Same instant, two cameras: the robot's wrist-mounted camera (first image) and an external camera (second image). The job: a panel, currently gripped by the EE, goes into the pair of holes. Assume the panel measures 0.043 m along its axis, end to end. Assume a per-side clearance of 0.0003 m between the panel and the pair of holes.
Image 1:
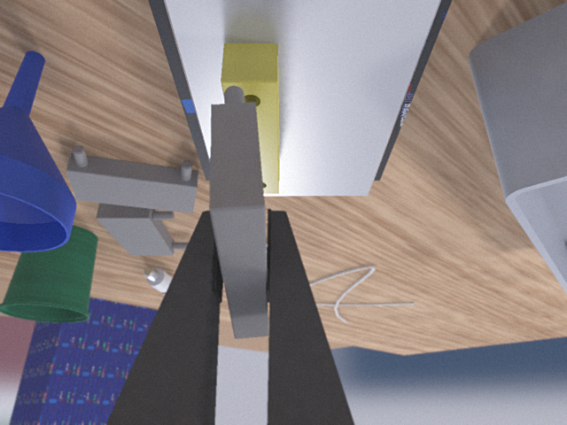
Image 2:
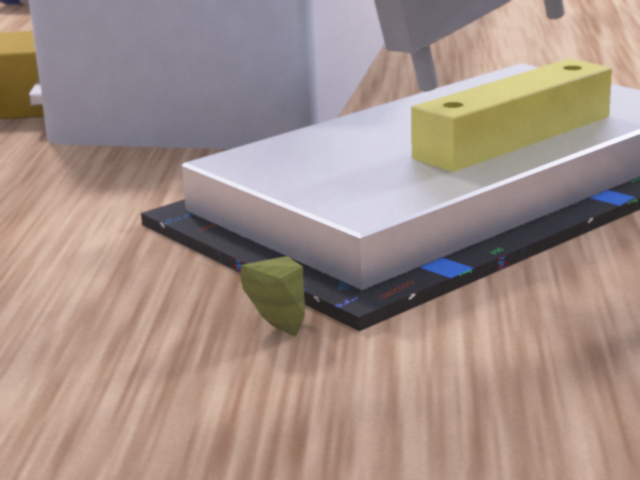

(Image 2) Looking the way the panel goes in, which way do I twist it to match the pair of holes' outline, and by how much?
Counterclockwise, 2°

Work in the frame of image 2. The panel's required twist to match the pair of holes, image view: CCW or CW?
CCW

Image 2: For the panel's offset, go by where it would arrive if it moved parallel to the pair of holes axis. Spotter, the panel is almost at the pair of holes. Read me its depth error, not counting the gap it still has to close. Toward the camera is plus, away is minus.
+11.4 mm

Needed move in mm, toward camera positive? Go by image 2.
-11.4 mm

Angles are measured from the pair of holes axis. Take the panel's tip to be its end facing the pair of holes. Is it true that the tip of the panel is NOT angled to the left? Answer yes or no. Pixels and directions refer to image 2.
yes

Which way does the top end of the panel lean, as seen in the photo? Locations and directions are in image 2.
Left

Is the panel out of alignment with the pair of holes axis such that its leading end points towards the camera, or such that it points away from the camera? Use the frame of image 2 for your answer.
Away

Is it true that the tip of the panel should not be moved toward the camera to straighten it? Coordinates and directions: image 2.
No

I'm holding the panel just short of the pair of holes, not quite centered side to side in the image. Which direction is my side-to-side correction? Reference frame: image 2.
Rightward.

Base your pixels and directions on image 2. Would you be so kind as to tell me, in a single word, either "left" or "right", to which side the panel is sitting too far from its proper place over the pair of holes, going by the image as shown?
left

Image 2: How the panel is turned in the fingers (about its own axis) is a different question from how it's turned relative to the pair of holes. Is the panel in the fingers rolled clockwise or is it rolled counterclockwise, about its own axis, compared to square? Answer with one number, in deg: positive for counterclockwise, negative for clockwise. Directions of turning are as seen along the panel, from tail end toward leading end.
-1

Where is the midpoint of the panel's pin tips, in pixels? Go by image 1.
(240, 160)

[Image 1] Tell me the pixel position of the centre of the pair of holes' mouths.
(256, 149)

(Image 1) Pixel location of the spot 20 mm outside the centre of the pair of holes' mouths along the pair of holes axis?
(254, 202)

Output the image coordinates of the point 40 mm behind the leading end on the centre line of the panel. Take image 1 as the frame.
(245, 279)

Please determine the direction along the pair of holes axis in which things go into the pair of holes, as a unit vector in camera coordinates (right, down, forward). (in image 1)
[0.00, -0.90, 0.45]

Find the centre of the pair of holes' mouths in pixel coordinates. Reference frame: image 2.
(515, 85)

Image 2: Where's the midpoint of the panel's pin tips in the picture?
(495, 51)

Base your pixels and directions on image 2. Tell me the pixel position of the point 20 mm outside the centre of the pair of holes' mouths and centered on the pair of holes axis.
(516, 11)

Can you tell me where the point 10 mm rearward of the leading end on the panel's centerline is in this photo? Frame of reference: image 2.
(487, 14)

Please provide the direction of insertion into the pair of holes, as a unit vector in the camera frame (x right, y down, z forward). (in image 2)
[0.04, 0.92, 0.39]

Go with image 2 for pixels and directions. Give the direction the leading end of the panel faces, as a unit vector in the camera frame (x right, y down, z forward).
[0.26, 0.87, 0.43]

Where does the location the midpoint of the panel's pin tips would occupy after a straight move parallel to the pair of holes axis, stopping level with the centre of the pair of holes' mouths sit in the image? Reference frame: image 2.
(494, 97)

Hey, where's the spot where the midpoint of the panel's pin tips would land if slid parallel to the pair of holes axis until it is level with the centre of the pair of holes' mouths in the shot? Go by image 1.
(242, 126)
